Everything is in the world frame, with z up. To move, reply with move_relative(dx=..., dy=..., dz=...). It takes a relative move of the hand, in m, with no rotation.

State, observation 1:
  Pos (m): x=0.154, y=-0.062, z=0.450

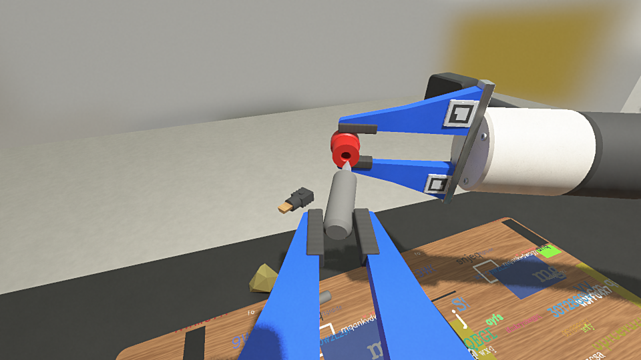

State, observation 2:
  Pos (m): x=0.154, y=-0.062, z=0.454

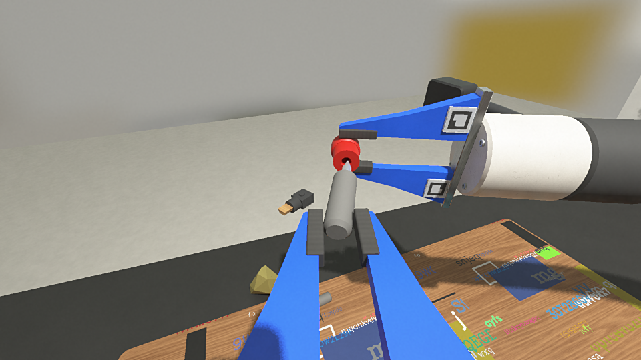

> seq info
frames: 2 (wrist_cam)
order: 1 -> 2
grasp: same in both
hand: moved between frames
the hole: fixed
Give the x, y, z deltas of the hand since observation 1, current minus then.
x=0.000, y=0.000, z=0.004
